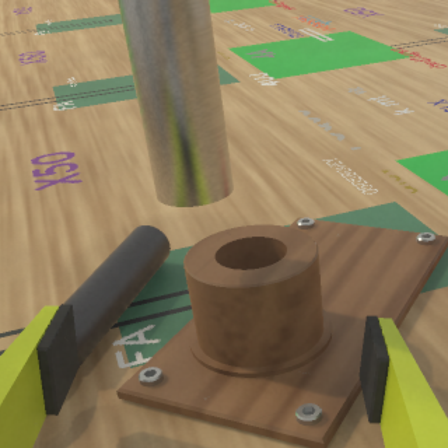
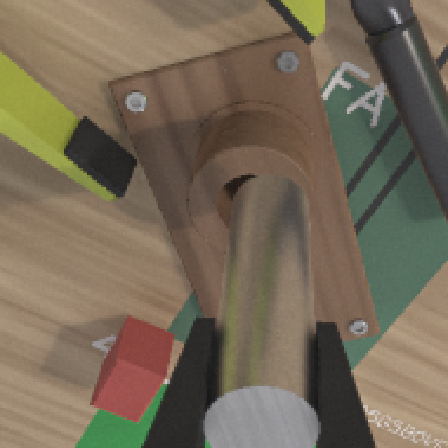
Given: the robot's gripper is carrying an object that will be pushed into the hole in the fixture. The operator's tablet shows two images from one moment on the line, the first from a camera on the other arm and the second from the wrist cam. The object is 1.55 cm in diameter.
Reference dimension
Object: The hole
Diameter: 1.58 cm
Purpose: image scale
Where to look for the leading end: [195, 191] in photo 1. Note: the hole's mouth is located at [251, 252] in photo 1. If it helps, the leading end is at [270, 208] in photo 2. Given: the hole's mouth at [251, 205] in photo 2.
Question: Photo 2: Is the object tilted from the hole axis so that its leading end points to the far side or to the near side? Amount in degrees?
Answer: 0°
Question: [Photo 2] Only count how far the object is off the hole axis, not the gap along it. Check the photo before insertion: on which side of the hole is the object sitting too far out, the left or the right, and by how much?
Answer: The right, 4 mm
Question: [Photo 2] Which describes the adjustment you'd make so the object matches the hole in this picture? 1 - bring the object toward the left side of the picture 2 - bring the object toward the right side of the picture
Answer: 1
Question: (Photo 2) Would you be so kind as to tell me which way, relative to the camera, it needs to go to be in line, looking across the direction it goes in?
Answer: Away from the camera
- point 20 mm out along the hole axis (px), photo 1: [239, 163]
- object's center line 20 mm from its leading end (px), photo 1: [178, 90]
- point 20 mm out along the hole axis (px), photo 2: [247, 254]
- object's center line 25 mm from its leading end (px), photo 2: [267, 281]
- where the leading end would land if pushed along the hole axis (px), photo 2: [271, 171]
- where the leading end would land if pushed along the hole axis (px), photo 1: [207, 262]
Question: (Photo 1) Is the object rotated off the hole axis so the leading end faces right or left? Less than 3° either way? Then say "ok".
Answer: ok
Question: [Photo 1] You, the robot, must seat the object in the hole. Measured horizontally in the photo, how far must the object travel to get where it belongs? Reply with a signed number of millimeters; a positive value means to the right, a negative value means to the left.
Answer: +10 mm
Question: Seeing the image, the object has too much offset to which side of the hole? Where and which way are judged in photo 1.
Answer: The left
